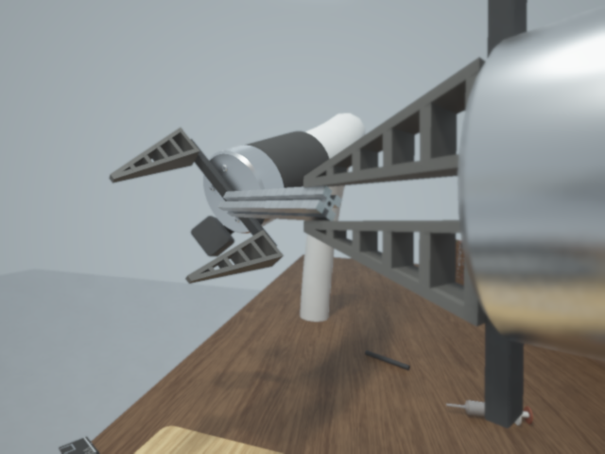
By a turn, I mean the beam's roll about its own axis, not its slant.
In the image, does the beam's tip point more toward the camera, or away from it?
away
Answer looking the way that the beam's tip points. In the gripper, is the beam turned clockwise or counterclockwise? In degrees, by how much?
clockwise, 30°
